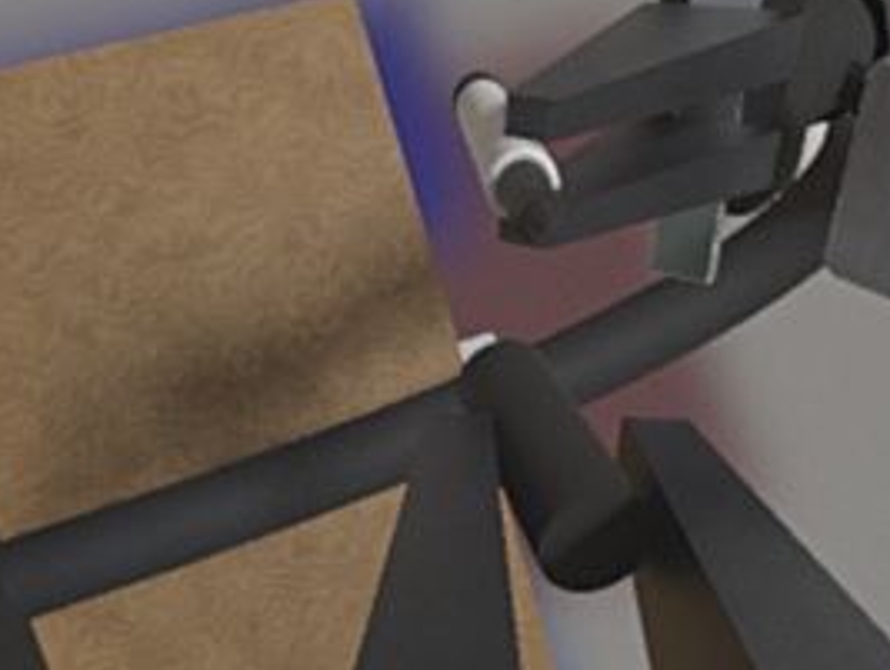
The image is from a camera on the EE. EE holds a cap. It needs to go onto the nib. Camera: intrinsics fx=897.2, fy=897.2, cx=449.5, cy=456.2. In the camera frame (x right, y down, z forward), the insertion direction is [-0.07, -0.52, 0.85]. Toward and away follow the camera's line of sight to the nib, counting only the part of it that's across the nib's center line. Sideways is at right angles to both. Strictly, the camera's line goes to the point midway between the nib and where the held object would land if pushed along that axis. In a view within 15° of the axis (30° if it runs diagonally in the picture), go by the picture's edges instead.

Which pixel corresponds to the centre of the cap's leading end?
[501, 380]
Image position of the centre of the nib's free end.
[549, 238]
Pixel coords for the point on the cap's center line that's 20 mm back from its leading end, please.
[552, 467]
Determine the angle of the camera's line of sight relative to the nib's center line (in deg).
20.5 degrees
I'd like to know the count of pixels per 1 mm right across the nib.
7.3
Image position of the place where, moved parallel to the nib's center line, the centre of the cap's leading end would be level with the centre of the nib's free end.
[483, 309]
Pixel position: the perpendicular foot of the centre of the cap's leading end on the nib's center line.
[580, 299]
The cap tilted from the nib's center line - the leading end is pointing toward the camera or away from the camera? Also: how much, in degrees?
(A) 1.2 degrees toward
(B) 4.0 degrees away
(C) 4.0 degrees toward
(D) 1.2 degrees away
C
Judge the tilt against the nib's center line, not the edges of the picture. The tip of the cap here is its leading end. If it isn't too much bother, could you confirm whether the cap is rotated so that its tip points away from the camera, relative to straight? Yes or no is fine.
No
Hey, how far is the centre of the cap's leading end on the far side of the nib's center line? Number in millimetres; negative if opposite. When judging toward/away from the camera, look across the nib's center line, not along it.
6
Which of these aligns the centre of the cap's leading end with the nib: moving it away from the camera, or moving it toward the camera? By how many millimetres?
Toward, 6 mm
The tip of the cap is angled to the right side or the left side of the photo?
It is angled to the left side.
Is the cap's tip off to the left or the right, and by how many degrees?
The left, 7.7°
